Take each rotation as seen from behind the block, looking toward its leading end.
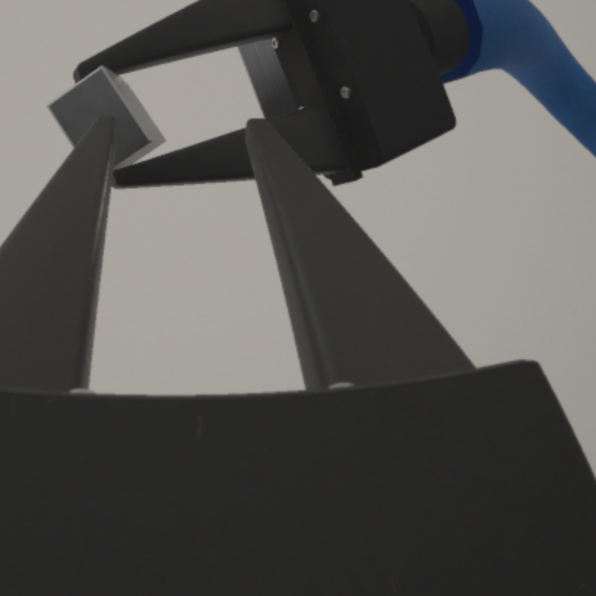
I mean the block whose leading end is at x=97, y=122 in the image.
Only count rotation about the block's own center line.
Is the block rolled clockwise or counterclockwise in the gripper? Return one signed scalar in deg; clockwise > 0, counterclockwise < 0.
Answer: 14
